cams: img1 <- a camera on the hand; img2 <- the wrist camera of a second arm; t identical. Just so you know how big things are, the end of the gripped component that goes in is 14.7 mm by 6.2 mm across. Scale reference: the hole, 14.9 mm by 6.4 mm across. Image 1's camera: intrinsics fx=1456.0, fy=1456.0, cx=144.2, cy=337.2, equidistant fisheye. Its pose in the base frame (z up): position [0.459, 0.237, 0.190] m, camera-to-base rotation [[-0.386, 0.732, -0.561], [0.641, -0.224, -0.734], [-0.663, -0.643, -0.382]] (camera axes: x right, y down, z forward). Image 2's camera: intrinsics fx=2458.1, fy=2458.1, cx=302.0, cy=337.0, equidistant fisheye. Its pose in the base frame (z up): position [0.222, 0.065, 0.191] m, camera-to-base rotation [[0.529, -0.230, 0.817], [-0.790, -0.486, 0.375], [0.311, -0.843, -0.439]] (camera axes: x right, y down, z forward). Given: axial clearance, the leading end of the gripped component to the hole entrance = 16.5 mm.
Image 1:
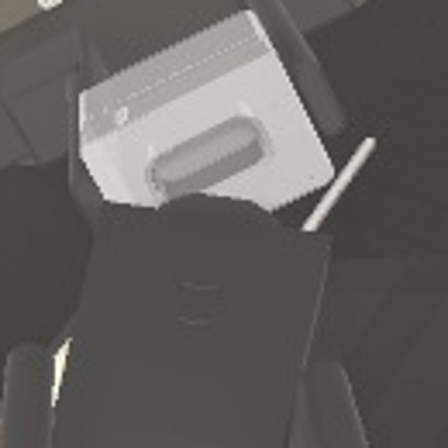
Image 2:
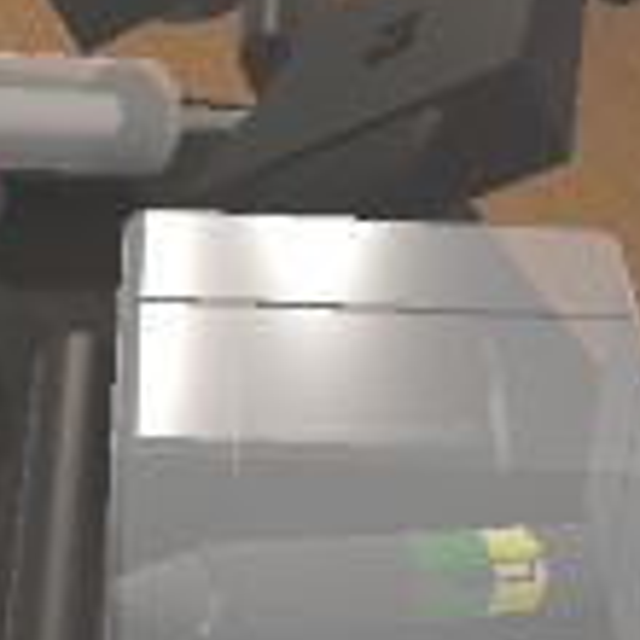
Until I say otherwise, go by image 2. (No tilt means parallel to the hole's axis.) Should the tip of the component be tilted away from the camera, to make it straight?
Yes

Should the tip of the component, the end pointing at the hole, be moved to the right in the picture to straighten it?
Yes

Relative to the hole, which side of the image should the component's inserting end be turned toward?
Right

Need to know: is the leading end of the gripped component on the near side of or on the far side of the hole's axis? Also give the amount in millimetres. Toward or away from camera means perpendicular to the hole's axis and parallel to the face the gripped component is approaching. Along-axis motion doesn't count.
Near side, 0.1 mm

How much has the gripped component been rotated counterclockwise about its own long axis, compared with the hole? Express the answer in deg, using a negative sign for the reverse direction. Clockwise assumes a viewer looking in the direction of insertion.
-32
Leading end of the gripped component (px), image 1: (222, 210)
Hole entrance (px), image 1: (209, 163)
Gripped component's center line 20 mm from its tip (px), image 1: (201, 300)
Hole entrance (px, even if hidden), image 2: (362, 369)
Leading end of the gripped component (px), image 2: (347, 236)
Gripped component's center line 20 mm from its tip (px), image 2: (401, 115)
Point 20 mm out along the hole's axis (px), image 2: (344, 212)
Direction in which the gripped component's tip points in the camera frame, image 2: [-0.21, 0.46, -0.86]
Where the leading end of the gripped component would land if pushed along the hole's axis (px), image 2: (362, 369)
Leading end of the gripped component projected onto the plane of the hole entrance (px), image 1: (209, 163)

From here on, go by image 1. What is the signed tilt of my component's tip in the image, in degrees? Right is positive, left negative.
14°

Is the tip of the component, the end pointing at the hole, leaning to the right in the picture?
Yes

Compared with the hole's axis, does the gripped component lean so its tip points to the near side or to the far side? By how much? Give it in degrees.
Near side, 3°
